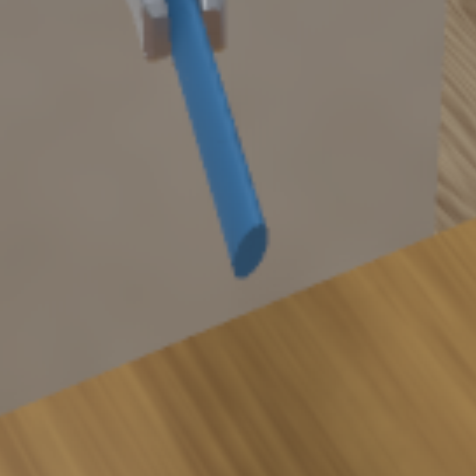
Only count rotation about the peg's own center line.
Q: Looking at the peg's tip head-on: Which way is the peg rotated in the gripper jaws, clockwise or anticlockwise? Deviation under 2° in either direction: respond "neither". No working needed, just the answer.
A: Clockwise
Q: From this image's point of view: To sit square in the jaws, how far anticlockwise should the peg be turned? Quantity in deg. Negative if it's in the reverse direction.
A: 17
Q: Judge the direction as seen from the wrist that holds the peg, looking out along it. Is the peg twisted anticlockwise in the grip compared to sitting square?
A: Yes
